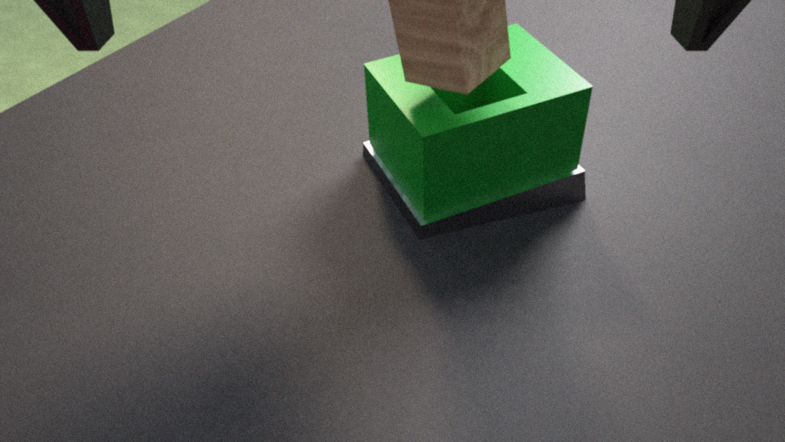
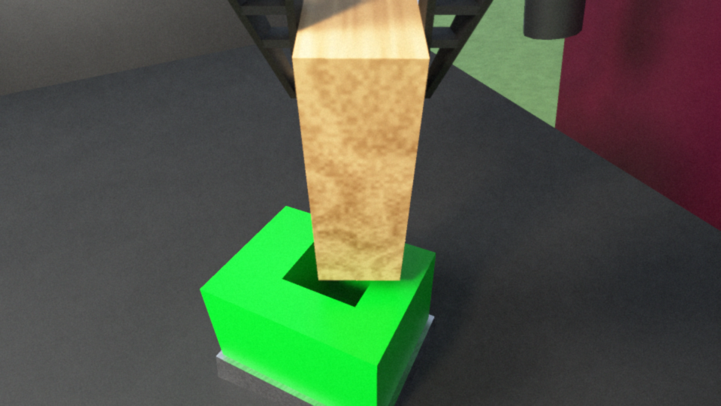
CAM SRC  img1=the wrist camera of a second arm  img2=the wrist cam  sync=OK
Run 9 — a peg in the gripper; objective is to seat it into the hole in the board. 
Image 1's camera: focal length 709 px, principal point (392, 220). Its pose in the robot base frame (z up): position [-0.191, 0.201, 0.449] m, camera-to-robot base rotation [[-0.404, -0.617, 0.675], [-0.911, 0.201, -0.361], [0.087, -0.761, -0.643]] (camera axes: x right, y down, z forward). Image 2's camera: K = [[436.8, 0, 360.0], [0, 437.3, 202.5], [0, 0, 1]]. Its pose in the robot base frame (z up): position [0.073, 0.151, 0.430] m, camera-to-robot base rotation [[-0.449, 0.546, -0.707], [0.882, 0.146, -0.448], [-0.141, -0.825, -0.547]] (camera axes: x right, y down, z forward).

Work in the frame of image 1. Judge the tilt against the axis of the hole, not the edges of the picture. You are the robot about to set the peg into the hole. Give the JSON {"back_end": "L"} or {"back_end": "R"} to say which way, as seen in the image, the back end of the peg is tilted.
{"back_end": "L"}
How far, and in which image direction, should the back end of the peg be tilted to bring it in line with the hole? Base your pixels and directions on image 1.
10° to the right
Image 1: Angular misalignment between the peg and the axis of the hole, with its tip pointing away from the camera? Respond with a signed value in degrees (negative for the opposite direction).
-5
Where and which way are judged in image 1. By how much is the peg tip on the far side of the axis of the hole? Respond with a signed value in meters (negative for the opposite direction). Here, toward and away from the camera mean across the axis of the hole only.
-0.0056
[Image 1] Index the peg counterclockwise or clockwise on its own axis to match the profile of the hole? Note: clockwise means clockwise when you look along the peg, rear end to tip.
Clockwise
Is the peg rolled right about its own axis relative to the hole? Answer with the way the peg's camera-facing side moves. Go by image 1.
Yes
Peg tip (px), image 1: (457, 69)
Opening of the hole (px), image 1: (471, 83)
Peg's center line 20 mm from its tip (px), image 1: (448, 10)
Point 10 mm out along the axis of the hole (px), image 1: (473, 56)
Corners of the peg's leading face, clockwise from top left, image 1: (405, 81), (449, 48), (511, 58), (466, 94)
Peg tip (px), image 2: (359, 247)
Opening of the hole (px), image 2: (337, 264)
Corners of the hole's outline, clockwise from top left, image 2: (323, 230), (390, 251), (355, 307), (281, 278)
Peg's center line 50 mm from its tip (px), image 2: (360, 119)
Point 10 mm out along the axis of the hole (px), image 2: (336, 242)
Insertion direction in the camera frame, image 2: [0.02, 0.80, 0.60]
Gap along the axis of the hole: 0.0084 m
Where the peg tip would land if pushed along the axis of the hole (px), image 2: (359, 266)
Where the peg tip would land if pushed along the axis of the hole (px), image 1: (457, 92)
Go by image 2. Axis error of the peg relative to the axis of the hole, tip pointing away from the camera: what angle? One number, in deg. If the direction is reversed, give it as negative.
+11
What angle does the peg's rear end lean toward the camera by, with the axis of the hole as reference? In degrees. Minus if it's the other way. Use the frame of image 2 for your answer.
+11
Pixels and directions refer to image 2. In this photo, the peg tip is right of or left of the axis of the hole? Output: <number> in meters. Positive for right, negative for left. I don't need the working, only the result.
+0.0072
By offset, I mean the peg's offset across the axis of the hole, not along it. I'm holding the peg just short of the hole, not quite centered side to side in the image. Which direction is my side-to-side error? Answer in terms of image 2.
Rightward.
